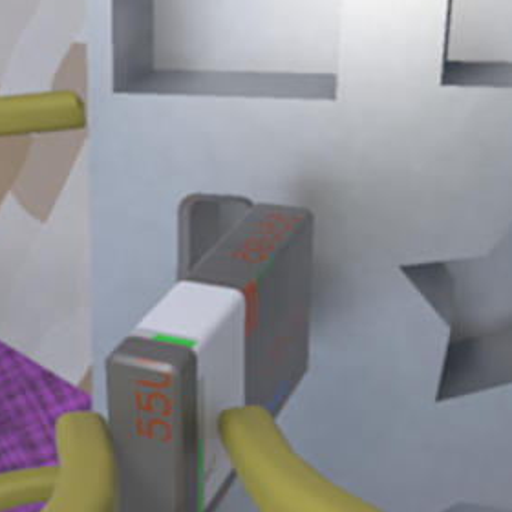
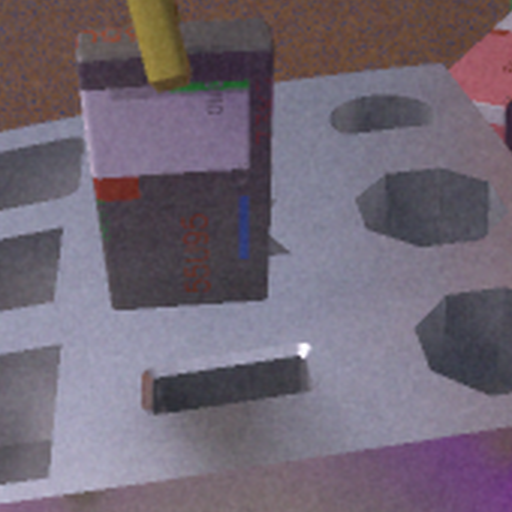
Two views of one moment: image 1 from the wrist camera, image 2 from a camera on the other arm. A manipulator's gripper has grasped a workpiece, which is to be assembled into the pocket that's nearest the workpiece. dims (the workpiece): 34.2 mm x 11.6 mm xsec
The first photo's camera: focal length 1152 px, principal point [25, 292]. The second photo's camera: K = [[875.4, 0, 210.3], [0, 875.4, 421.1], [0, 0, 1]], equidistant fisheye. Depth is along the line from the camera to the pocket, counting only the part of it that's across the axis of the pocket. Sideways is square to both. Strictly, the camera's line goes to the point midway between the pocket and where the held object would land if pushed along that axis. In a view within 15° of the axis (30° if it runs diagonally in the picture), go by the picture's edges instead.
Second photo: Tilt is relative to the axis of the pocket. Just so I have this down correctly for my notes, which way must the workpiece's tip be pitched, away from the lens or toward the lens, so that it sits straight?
Toward
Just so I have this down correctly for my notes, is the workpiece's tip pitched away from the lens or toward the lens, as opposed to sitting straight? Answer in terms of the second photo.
Away
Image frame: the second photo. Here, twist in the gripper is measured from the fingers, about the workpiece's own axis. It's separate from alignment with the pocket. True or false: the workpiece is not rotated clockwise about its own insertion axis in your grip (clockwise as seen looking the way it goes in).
True
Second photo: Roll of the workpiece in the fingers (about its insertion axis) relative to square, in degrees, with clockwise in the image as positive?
-3.4°
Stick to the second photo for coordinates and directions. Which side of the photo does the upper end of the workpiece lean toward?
The right.
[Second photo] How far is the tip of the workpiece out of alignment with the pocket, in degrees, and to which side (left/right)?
5.9 degrees, left
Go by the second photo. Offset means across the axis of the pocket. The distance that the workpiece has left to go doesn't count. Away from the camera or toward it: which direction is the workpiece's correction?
Toward the camera.
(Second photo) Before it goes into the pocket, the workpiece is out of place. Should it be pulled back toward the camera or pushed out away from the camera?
Pulled back
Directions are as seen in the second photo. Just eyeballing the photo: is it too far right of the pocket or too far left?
It's too far left.
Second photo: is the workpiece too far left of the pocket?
yes
